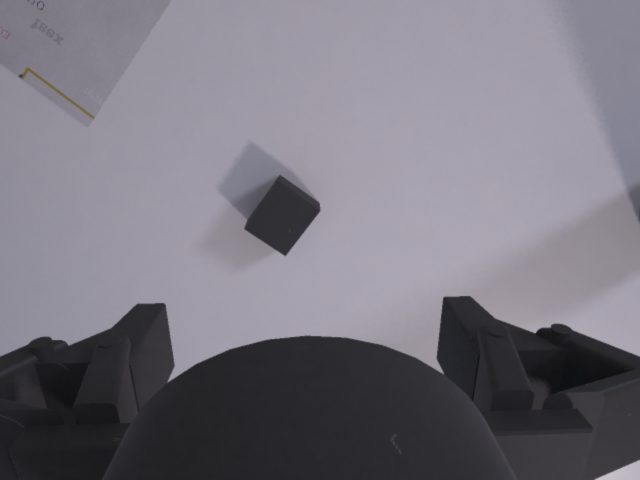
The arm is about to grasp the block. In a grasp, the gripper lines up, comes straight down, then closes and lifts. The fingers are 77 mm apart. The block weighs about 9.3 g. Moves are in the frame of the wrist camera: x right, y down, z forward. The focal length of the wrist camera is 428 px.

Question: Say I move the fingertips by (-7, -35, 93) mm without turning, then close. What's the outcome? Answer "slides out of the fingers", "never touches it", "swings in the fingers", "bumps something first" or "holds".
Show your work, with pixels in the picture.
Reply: Open fingertips: (221, 224) and (374, 222)
Their height above the table: 7 mm
Way in: clear.
The fingers overlap it by 8 mm from their tips.
Width at the pads: 35 mm
Once gripped, the pads press on it head-on.
Weight: about 9.3 g
Center of mass: (282, 215), 4 mm horizontally from the middle of where it's gripped
The pads can hold that.
Answer: holds

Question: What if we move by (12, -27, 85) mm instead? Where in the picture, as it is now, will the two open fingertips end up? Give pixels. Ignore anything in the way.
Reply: (257, 240) and (415, 237)

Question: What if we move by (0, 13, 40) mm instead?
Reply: (207, 347) and (410, 342)

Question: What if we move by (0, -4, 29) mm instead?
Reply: (198, 306) and (416, 301)

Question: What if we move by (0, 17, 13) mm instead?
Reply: (182, 380) and (427, 373)

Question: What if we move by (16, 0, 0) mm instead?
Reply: (226, 336) and (494, 329)

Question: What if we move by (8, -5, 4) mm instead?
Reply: (203, 314) and (464, 308)

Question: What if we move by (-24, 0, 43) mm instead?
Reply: (146, 310) and (345, 306)

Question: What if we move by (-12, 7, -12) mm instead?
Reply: (105, 376) and (406, 367)
